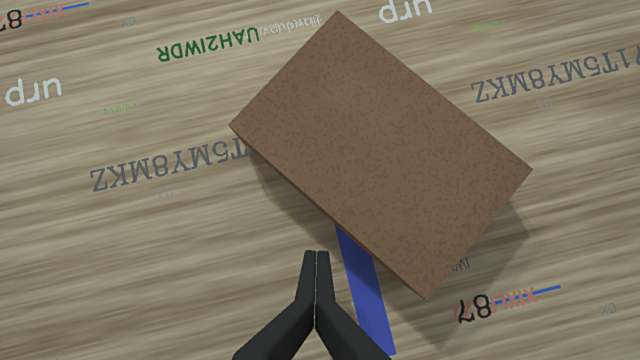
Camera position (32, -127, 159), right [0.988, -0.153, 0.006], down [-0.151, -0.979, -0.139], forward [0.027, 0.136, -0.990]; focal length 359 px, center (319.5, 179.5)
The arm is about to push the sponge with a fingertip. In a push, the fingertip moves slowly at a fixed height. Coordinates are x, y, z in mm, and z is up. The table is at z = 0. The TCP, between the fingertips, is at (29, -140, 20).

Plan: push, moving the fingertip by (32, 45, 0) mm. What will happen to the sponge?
It slides along with almost no turn.
